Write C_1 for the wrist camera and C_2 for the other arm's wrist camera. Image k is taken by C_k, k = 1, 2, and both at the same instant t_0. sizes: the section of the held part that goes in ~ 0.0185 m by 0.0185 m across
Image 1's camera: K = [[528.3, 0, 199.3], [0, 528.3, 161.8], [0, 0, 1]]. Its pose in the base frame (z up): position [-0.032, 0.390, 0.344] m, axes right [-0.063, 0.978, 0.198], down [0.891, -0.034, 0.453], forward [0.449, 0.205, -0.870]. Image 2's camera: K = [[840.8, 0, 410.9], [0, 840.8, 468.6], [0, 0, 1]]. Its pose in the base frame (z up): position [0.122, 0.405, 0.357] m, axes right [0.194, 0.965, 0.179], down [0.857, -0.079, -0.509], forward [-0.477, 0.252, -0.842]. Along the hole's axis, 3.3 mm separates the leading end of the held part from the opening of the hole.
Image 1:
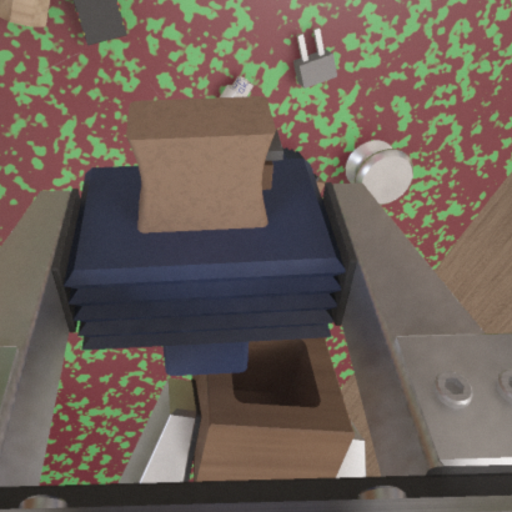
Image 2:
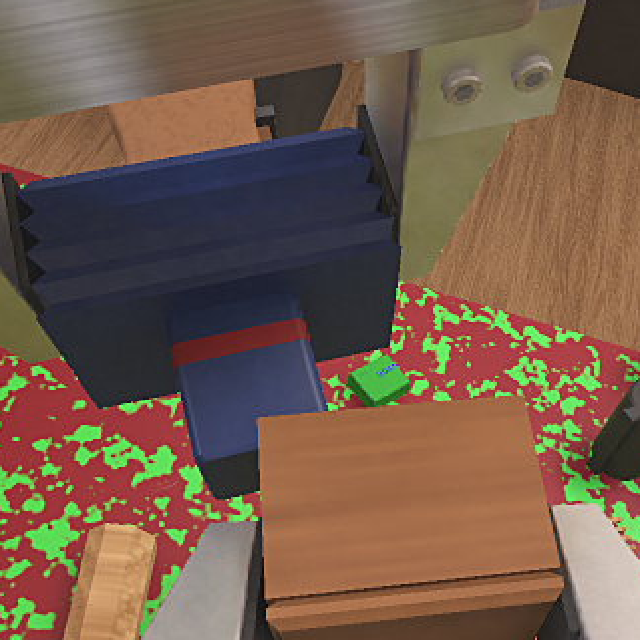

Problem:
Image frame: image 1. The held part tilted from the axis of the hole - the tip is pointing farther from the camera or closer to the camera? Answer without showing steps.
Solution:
farther

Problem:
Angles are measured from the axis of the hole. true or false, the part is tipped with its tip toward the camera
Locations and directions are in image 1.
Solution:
false

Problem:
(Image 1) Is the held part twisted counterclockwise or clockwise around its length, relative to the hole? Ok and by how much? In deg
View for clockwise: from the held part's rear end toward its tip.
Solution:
counterclockwise, 1°

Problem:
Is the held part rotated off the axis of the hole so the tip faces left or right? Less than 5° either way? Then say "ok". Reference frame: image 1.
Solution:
right

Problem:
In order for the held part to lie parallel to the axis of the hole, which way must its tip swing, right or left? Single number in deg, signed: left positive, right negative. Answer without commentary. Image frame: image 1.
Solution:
6

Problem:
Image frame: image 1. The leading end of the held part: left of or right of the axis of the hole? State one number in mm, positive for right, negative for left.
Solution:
-17

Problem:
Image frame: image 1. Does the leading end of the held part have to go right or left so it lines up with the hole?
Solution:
right
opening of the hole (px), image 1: (272, 368)
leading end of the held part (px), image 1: (204, 339)
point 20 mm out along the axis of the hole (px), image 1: (290, 305)
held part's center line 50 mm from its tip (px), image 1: (201, 179)
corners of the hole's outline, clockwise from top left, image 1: (227, 332), (304, 338), (322, 408), (234, 402)
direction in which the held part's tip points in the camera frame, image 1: [0.02, 0.78, 0.62]
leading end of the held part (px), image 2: (270, 469)
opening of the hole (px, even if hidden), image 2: (391, 465)
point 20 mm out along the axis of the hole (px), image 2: (376, 343)
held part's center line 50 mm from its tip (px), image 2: (199, 175)
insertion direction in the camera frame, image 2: [0.12, 0.89, -0.45]
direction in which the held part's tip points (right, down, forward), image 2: [0.27, 0.92, -0.28]
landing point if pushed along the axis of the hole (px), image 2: (271, 490)
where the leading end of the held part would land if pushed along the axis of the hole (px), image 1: (202, 349)

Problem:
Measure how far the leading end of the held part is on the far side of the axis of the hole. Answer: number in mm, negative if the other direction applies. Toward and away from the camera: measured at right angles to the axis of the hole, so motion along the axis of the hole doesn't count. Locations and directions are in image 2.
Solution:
4
